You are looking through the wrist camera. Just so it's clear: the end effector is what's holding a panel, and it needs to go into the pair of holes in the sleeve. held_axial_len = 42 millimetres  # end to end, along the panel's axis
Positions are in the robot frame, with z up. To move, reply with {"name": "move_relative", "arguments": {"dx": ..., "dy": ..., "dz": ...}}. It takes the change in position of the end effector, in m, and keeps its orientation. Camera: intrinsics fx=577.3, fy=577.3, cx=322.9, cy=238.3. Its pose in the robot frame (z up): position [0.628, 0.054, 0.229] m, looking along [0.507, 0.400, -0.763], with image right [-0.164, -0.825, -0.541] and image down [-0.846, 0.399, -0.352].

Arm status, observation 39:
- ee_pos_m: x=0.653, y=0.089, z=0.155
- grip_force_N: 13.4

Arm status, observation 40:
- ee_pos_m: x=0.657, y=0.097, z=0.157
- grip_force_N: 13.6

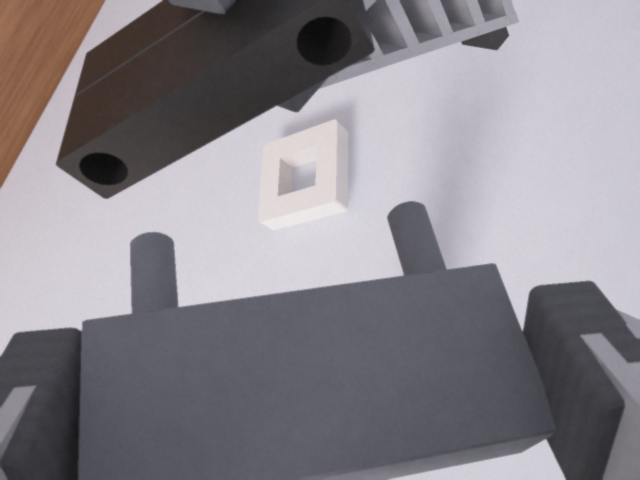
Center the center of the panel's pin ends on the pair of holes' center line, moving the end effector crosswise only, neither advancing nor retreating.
{"name": "move_relative", "arguments": {"dx": 0.003, "dy": -0.001, "dz": 0.021}}

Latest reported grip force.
13.6 N
